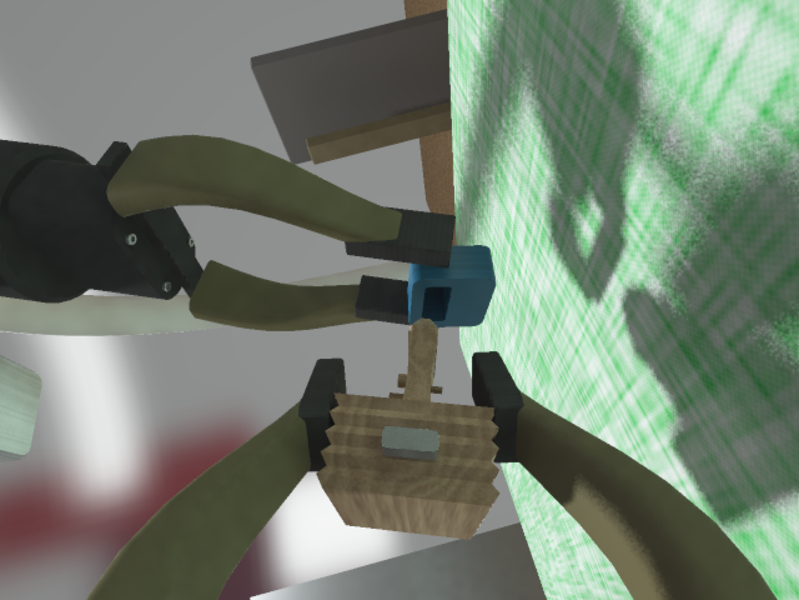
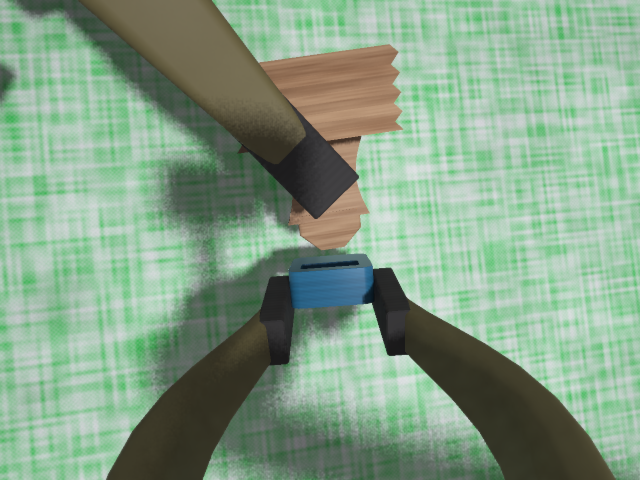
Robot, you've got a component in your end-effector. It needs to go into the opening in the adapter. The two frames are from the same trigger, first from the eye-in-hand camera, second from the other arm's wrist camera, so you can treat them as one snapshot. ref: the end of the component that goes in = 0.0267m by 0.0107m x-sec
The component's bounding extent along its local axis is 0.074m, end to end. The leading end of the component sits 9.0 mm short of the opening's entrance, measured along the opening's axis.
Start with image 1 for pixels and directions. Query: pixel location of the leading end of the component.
(425, 326)
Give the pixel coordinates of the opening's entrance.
(435, 305)
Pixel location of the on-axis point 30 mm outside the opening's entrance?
(441, 370)
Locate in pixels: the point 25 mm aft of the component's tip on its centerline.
(420, 380)
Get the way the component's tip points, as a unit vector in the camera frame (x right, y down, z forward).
[0.11, -0.81, 0.58]
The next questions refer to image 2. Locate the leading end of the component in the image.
(332, 247)
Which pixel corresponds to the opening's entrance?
(329, 264)
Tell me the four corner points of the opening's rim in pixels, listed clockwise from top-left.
(301, 264), (357, 260), (359, 264), (300, 269)
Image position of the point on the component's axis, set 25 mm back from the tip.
(324, 192)
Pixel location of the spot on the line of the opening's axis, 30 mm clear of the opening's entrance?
(324, 200)
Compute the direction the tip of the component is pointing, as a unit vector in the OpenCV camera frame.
[0.14, 0.94, 0.30]
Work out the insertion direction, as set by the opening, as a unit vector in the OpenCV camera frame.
[0.07, 0.98, 0.16]
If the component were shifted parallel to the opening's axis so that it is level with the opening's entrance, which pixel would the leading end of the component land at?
(333, 266)
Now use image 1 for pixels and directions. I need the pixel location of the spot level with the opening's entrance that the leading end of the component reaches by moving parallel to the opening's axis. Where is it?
(423, 307)
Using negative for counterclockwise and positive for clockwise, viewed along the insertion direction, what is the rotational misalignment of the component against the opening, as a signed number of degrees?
-3°
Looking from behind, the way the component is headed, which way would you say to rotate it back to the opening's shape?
Clockwise.
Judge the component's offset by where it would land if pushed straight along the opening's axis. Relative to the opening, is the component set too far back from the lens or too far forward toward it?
Too far back from the lens, 1.3 mm.
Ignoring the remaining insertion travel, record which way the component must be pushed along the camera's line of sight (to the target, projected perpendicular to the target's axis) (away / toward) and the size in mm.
Toward, 1.3 mm
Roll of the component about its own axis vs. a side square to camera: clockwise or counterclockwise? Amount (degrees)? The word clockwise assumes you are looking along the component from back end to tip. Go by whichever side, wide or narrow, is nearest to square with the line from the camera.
2° counterclockwise
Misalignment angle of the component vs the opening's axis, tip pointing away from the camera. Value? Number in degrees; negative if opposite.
+5
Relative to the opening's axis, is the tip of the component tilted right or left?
right
